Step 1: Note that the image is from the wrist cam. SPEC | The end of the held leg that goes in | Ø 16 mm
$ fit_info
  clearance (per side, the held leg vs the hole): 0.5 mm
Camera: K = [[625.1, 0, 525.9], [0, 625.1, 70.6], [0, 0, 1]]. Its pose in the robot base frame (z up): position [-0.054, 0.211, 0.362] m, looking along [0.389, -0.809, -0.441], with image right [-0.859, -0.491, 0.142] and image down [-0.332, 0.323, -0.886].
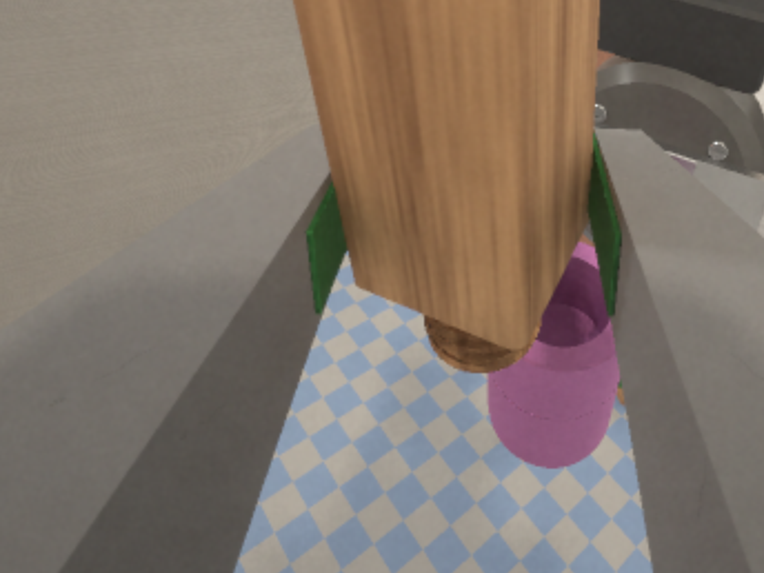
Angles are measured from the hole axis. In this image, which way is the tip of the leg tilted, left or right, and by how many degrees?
Right, 3 degrees
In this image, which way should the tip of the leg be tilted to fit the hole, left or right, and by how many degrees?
Left, 3 degrees
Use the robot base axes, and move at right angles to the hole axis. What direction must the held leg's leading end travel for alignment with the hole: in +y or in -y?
-y
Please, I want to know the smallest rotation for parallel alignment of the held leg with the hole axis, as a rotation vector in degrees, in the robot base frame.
[-3, -5, 1]
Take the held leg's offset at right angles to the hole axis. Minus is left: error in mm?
-11.3 mm
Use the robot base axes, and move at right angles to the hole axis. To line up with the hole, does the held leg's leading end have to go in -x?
Yes
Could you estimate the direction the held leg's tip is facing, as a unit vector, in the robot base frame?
[-0.08, -0.16, -0.98]
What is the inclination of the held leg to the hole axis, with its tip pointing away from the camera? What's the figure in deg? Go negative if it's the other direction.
-5
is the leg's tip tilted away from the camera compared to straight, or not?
no
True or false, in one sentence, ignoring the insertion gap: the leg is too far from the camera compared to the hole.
False, it is not too far from the camera.
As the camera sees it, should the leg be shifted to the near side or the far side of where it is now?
the far side
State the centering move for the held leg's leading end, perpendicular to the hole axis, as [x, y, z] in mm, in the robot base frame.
[-4.2, -15.9, 3.5]
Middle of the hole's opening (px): (561, 297)
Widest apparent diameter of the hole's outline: 104 px
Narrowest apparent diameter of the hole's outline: 92 px
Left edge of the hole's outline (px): (509, 294)
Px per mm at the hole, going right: 6.1
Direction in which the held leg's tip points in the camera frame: [0.01, 0.85, 0.53]
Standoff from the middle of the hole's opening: 12.2 mm
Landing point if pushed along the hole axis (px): (484, 367)
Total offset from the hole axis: 16.9 mm
